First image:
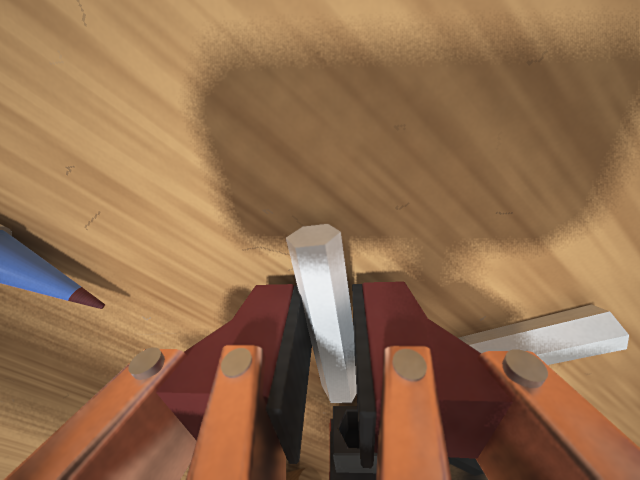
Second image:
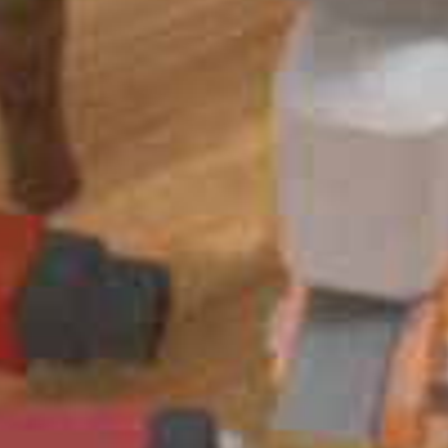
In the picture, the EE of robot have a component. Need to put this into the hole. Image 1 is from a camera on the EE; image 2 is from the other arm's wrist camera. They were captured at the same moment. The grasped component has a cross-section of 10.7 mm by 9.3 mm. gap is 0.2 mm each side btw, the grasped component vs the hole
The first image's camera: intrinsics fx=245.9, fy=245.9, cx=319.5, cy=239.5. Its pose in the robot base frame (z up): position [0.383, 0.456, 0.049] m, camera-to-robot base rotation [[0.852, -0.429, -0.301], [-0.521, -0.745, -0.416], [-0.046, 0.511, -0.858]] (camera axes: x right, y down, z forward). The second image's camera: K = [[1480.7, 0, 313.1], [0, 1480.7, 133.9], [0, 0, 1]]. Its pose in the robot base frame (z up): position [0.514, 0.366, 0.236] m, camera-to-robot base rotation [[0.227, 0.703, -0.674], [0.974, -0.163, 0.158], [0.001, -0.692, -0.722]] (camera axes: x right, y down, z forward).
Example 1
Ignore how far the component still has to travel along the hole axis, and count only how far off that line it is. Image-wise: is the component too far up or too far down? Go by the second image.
Too far up

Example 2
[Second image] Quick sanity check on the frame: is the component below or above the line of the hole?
Above

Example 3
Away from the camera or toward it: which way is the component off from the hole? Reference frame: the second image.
away

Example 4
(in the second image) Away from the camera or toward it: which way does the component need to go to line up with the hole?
toward

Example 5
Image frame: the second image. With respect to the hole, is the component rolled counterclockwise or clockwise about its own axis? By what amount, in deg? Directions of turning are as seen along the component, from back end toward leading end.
1.5 degrees clockwise
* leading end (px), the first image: [341, 385]
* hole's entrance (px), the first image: [356, 428]
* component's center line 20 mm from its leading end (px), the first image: [331, 331]
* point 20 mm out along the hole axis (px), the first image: [354, 392]
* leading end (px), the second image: [273, 325]
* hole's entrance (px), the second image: [161, 315]
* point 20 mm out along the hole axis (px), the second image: [265, 333]
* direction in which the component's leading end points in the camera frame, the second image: [-0.98, -0.17, 0.05]
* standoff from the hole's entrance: 20.6 mm
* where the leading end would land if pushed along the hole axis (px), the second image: [167, 306]
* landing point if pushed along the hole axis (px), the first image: [345, 421]
